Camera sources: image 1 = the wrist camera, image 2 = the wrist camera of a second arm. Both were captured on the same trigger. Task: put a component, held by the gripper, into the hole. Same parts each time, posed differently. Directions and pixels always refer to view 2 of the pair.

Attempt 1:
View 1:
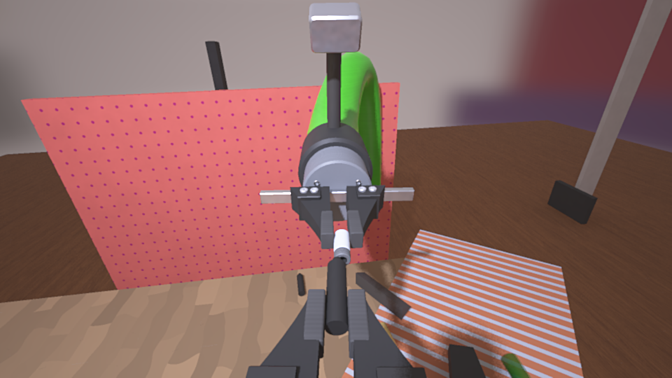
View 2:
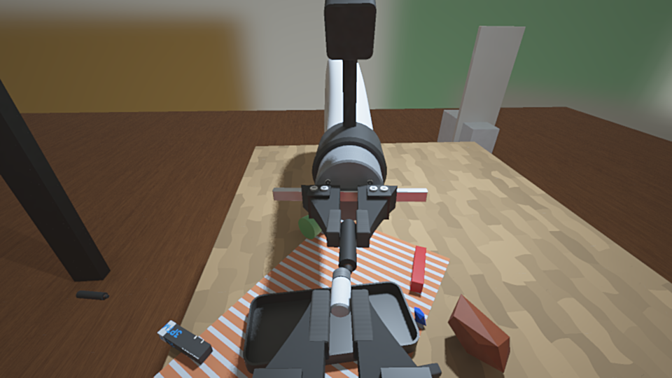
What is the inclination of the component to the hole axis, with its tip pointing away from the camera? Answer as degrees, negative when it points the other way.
0

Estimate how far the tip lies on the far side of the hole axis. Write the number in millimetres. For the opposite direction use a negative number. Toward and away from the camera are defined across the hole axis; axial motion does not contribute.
-1
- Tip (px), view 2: x=347, y=272
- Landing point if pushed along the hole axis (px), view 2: x=347, y=273
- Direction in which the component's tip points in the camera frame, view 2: [-0.05, 0.48, -0.88]

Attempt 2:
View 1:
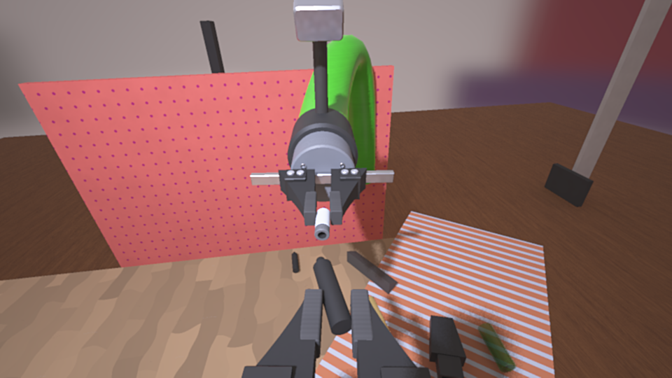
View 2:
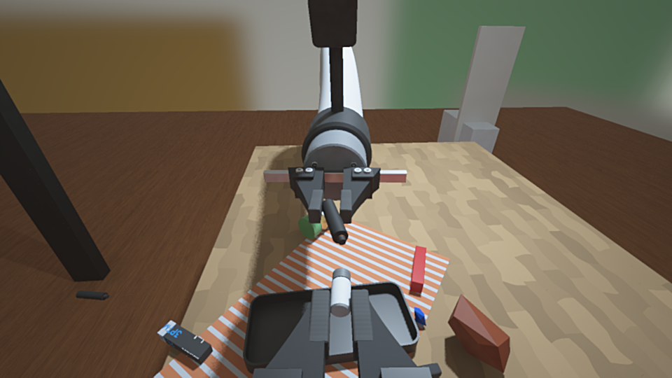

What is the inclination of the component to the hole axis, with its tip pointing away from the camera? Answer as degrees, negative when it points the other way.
1

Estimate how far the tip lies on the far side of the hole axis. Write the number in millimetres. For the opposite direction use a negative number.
-2
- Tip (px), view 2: x=342, y=242
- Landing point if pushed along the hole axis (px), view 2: x=341, y=270
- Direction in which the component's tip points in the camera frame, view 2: [0.24, 0.48, -0.84]

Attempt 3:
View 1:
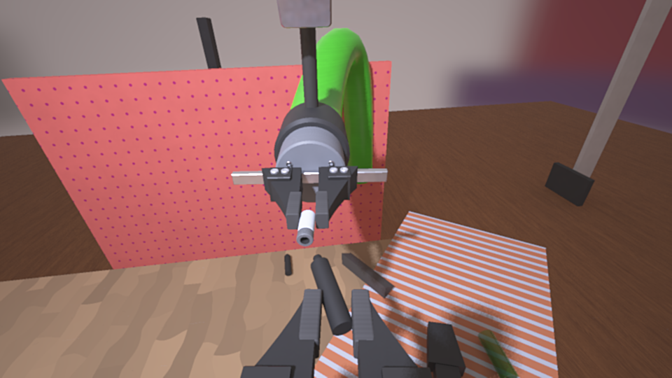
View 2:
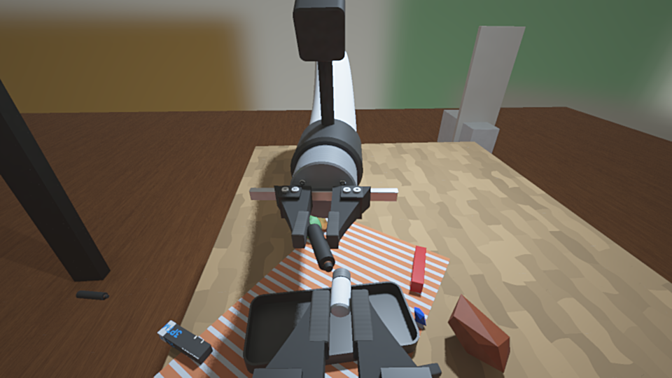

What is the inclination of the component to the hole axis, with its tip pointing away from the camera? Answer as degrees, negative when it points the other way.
-5

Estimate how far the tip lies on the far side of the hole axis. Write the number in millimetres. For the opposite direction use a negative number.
5
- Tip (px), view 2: x=329, y=269
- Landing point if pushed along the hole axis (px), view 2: x=328, y=280
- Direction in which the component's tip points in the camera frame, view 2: [0.28, 0.40, -0.87]
